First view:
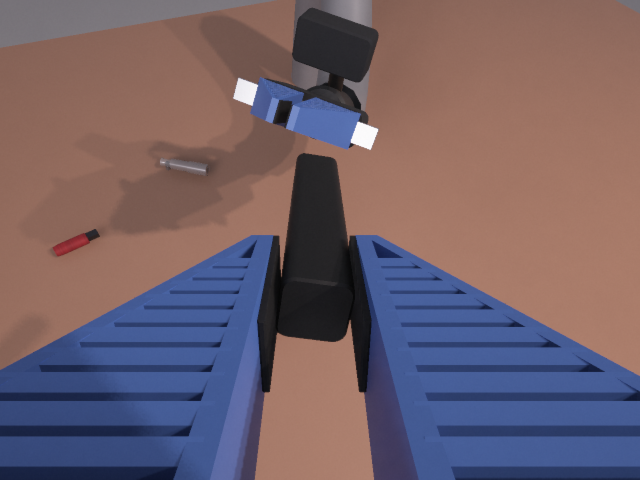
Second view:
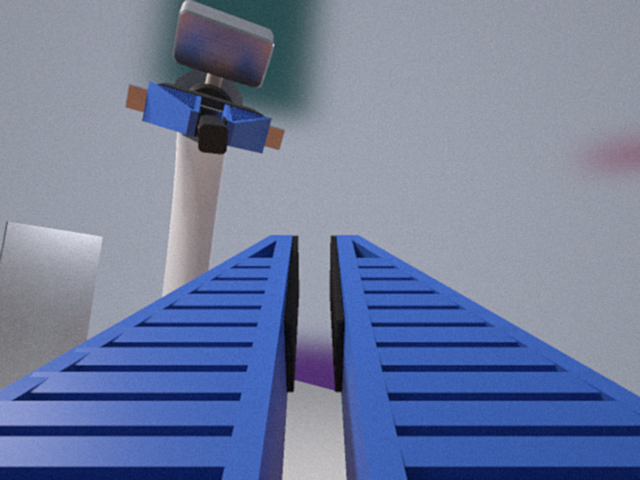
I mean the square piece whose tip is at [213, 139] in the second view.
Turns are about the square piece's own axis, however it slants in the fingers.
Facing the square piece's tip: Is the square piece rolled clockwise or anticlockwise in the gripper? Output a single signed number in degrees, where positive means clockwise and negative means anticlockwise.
-8.9
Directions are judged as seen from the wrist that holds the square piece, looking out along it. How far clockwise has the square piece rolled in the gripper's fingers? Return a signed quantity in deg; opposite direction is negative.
8.9
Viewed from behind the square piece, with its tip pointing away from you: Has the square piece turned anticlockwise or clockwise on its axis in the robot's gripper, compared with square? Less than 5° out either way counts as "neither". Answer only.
Clockwise
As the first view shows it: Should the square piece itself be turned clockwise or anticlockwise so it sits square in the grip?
Anticlockwise
